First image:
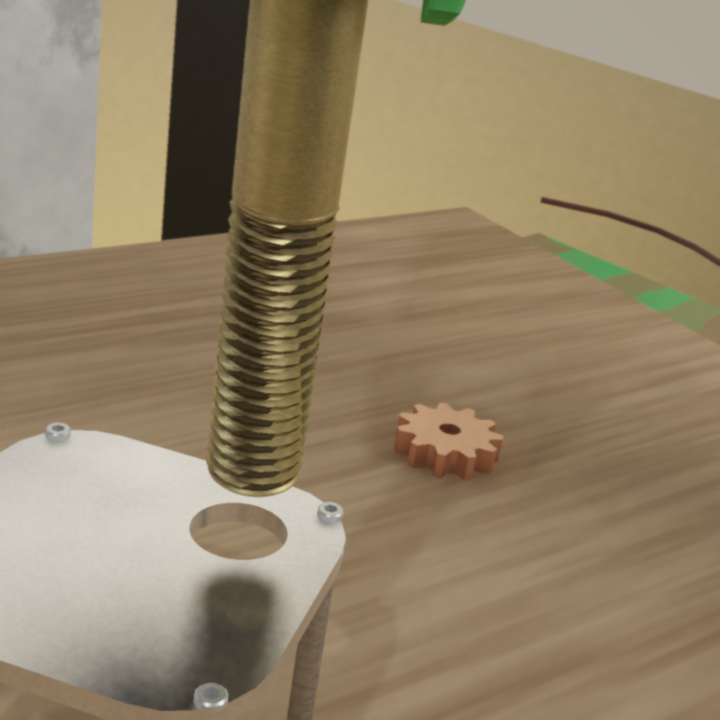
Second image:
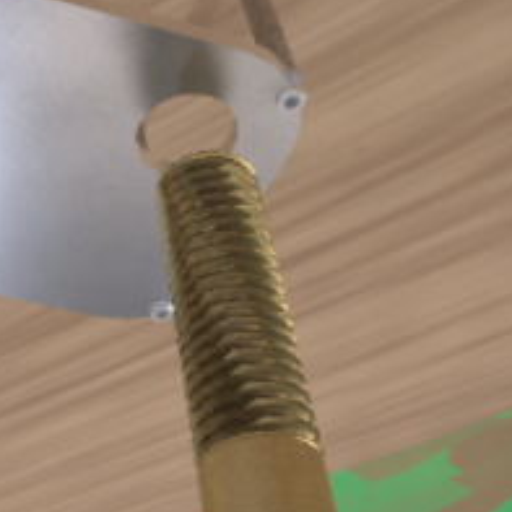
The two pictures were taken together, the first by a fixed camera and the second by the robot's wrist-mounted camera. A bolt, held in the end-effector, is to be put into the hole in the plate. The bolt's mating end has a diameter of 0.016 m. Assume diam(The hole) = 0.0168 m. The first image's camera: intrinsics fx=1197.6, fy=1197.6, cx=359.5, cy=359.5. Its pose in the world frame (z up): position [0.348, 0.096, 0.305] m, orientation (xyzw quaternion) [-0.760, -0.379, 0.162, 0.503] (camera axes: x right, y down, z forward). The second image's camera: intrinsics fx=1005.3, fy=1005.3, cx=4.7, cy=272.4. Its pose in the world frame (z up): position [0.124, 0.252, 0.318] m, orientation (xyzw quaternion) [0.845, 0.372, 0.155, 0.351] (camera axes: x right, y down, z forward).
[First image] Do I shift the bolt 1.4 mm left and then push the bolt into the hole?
No. Tilt the bolt's tail end 5° farther from the camera, pivoting on its tip. Then make that move, and push it straight in.
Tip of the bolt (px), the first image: [253, 470]
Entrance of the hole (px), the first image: [238, 530]
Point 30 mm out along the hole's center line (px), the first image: [255, 375]
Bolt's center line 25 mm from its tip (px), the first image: [268, 341]
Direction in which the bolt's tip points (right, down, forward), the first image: [-0.14, 0.85, 0.52]
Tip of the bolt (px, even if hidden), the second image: [205, 184]
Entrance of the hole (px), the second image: [186, 137]
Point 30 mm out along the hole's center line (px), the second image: [213, 265]
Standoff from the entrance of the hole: 12.2 mm
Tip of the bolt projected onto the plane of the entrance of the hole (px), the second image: [194, 136]
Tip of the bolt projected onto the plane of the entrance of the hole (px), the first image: [246, 530]
